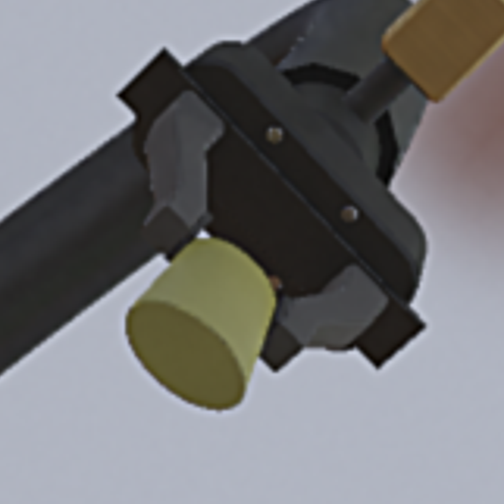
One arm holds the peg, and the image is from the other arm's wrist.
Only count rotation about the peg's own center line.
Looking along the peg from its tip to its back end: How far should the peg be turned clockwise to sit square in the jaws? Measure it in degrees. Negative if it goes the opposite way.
+5
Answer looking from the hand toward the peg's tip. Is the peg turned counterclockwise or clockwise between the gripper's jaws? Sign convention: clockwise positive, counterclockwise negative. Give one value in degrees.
+5
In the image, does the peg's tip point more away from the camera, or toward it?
Toward
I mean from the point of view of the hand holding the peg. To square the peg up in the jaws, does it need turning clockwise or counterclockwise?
Counterclockwise
